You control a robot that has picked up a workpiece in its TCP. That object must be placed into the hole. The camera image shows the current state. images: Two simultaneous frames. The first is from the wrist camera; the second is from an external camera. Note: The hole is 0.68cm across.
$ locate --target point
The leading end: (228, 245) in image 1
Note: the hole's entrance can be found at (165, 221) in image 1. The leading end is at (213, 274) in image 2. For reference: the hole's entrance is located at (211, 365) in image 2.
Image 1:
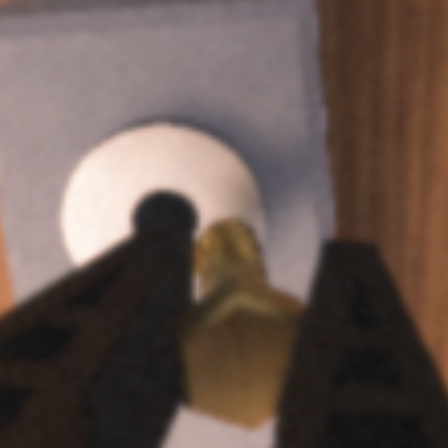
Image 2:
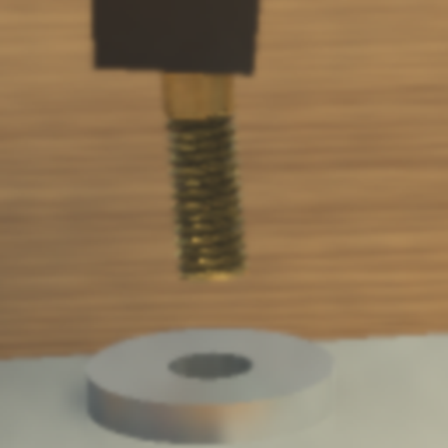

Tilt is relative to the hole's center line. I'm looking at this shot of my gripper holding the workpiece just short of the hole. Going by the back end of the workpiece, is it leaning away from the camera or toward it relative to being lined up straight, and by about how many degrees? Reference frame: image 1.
Toward the camera, 5.1°
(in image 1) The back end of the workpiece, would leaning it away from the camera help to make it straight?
Yes
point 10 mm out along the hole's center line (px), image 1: (150, 259)
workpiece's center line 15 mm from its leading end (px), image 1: (236, 302)
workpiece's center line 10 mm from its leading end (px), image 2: (203, 153)
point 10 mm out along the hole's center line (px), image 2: (208, 246)
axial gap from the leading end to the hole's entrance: 6 mm
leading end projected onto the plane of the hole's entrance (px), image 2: (214, 340)
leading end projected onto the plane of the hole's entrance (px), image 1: (232, 225)
